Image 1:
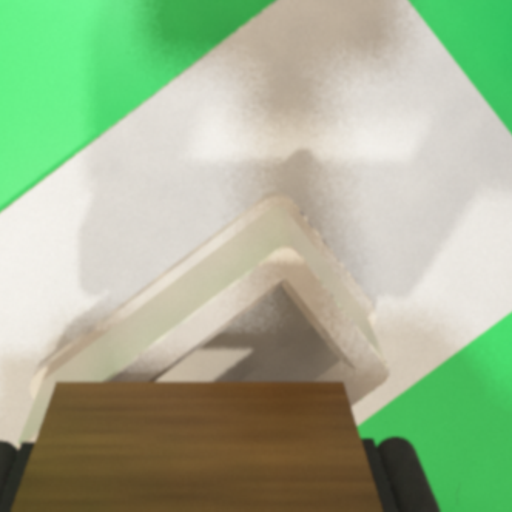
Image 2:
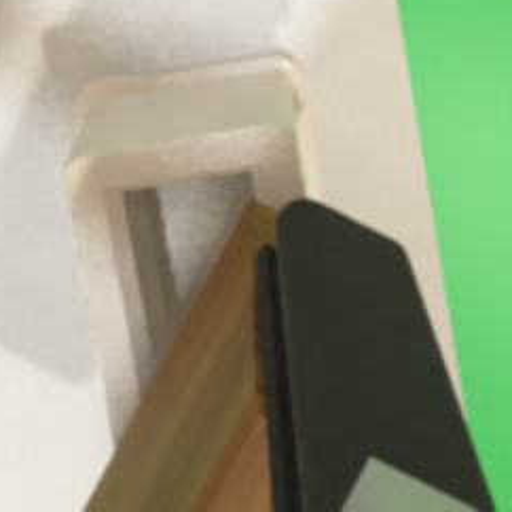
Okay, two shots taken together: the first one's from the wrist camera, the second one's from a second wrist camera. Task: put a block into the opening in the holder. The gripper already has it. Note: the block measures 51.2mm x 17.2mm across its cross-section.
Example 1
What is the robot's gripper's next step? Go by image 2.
Roll the block 37.2° counterclockwise, as seen from its tail end. Then push it straight in.
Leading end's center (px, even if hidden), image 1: [199, 424]
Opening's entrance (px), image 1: [200, 415]
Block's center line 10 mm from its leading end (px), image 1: [198, 480]
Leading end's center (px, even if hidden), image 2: [218, 389]
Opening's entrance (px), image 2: [218, 377]
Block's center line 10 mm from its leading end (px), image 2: [216, 468]
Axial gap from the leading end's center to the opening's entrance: 0.2 cm
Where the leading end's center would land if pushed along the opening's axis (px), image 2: [218, 378]
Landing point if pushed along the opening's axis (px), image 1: [200, 415]
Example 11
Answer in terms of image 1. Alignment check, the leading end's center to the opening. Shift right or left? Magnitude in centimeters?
0.0 cm
